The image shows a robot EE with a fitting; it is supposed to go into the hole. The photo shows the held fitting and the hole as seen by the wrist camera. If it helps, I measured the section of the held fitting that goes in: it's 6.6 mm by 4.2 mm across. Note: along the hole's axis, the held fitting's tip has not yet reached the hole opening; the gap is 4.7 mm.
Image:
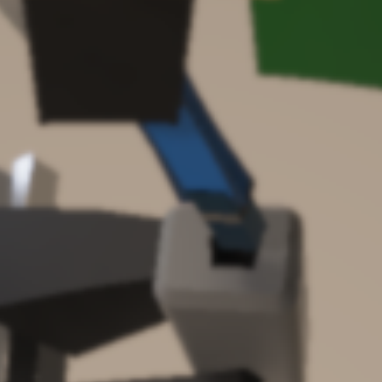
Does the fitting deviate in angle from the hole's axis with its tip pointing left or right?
Right
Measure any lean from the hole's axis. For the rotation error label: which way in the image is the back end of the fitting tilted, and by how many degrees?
Left, 10°
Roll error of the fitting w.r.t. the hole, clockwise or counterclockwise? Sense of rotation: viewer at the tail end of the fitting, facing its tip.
Clockwise
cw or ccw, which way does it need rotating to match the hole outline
ccw
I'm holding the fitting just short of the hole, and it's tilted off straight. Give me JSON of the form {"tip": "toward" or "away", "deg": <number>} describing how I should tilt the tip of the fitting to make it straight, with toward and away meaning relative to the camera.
{"tip": "away", "deg": 6}
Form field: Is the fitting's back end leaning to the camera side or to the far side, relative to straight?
The back end leans 6° to the far side.
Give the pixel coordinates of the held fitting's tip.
(242, 237)
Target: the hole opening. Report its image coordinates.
(234, 252)
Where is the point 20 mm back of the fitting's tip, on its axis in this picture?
(194, 154)
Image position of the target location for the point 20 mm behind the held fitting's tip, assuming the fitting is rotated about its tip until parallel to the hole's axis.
(225, 158)
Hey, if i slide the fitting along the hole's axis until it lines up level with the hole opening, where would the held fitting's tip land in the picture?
(245, 252)
